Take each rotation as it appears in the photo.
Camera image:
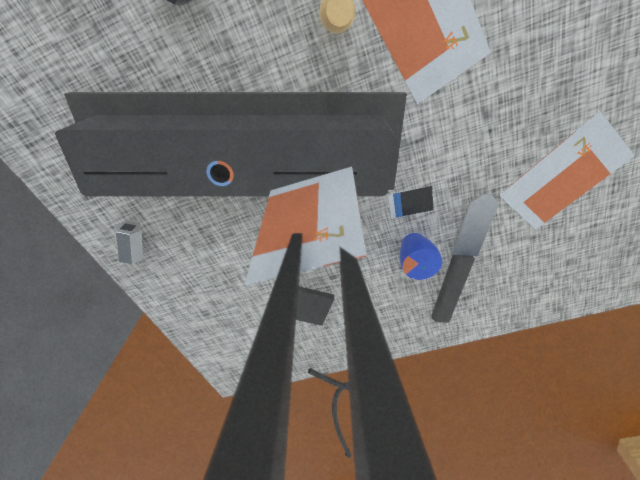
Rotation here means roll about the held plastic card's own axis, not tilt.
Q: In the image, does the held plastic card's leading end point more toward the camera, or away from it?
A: away
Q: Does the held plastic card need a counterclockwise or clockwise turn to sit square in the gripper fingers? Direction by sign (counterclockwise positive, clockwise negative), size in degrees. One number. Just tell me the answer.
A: -18
